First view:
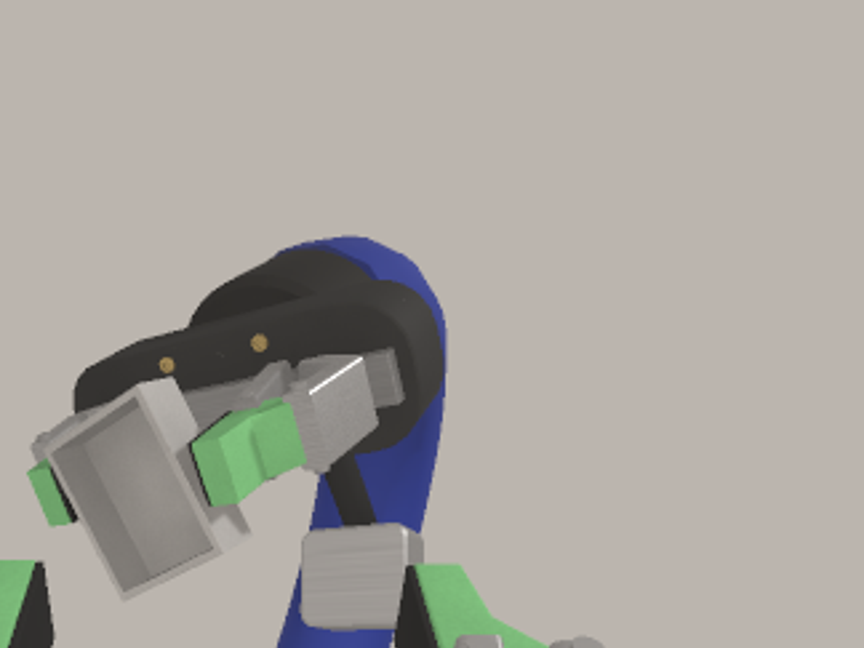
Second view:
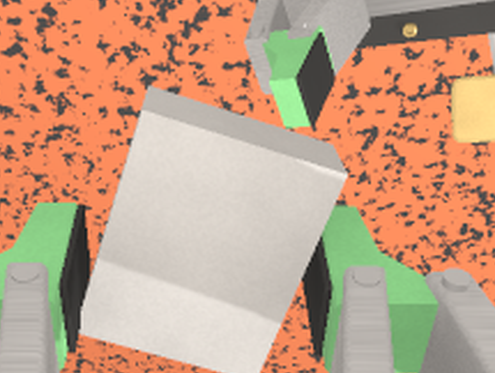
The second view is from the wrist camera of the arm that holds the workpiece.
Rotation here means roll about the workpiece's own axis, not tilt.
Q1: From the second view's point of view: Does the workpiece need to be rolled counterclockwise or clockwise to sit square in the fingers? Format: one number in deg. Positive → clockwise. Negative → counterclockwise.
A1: -18
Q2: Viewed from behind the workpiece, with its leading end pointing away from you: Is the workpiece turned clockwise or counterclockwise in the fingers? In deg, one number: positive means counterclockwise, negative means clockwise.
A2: -18
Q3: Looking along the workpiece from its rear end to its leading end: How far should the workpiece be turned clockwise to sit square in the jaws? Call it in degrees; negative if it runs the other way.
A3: -18
